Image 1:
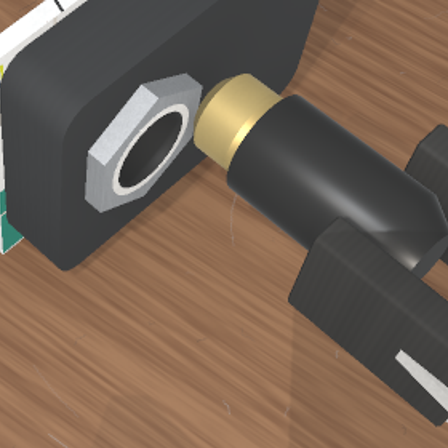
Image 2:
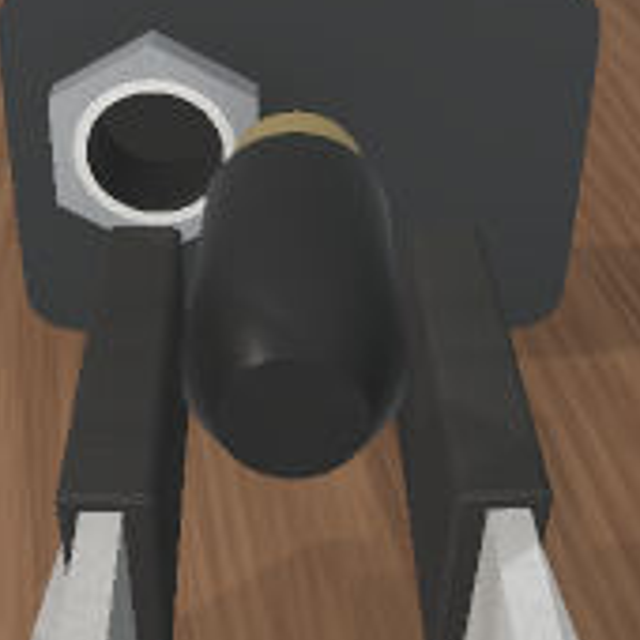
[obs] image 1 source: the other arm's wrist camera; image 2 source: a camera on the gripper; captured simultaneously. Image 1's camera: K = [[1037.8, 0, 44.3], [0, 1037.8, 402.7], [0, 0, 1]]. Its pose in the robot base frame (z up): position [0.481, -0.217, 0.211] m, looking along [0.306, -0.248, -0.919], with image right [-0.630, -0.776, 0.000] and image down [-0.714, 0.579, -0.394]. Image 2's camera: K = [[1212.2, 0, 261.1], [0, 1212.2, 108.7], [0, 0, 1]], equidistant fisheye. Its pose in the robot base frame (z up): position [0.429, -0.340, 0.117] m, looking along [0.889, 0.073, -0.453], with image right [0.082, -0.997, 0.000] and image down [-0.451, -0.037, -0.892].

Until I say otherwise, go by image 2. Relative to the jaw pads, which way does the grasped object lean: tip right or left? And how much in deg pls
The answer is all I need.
right, 2°
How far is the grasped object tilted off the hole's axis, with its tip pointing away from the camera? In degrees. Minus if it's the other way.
4
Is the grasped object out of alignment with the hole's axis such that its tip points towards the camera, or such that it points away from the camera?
away
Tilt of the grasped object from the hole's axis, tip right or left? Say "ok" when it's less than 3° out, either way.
ok
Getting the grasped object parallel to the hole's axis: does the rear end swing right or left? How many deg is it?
right, 2°
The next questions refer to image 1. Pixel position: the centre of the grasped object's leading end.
x=215, y=104
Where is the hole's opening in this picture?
x=150, y=150
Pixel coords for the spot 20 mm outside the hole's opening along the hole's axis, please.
x=224, y=211
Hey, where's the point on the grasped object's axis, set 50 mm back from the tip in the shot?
x=406, y=251
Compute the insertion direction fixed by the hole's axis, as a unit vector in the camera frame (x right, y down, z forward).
[-0.69, -0.66, 0.28]
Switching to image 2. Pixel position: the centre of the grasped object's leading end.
x=296, y=165
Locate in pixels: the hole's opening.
x=154, y=154
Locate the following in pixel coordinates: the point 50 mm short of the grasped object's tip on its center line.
x=293, y=393
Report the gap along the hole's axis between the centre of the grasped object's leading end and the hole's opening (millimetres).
0.6 mm
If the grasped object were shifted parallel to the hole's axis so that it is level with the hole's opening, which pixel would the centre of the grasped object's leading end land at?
x=296, y=163
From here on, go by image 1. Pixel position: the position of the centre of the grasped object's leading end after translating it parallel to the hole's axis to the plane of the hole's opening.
x=212, y=103
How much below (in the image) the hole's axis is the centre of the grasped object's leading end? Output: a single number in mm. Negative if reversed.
-14.8
